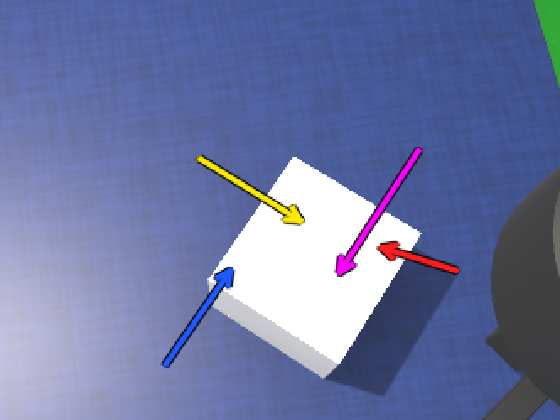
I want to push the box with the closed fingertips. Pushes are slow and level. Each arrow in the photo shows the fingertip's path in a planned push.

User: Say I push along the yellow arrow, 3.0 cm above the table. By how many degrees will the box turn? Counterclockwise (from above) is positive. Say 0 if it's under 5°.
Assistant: -19

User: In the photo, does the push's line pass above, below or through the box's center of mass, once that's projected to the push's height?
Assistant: Above it

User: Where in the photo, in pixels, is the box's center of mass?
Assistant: [309, 271]

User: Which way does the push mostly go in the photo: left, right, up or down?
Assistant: right

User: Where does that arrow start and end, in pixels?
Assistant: From [200, 158] to [300, 220]
